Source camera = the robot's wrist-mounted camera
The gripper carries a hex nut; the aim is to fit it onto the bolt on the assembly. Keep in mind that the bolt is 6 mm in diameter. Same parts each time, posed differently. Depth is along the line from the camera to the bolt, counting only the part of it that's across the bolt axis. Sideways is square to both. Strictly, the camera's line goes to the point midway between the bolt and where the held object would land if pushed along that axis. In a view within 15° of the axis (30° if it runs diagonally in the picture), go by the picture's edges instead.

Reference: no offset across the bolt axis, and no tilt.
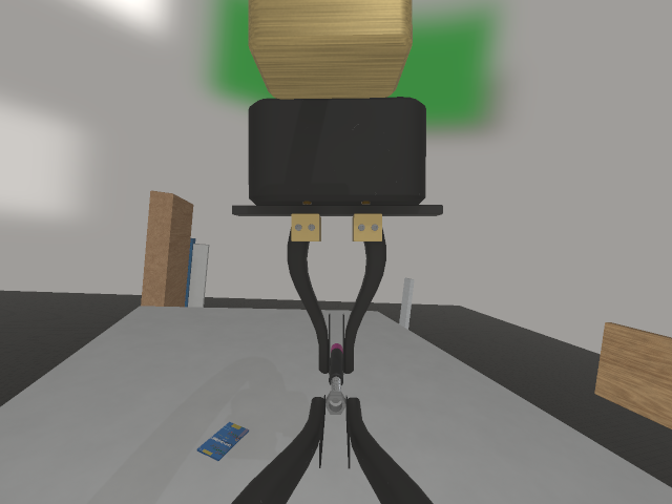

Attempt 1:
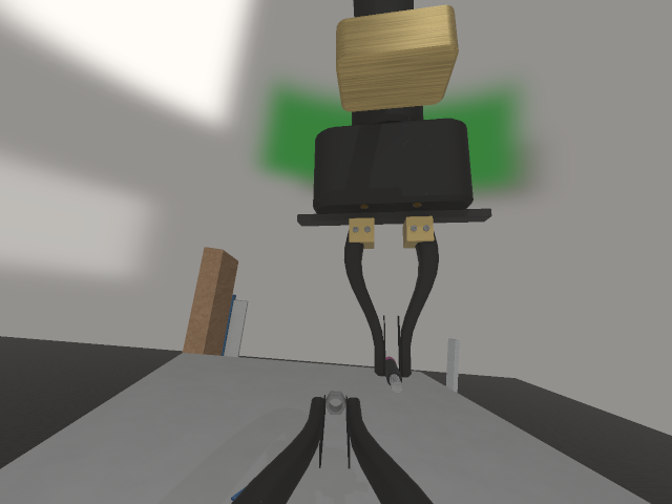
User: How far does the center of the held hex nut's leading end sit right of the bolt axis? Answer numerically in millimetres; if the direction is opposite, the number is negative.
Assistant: -31.0
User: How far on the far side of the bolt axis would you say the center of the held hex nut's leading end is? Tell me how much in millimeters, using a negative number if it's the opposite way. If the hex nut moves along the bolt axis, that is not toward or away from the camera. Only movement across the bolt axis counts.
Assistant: 10.5
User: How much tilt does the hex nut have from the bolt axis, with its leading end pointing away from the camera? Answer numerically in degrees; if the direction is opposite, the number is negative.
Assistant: -12

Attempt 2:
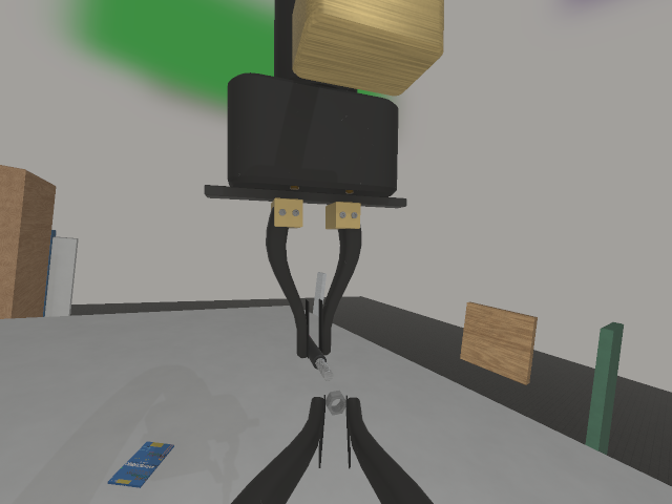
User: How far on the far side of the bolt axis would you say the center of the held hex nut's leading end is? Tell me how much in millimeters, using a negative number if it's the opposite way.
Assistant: 7.2
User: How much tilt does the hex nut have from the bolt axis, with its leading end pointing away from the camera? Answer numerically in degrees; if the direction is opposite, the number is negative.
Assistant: -3
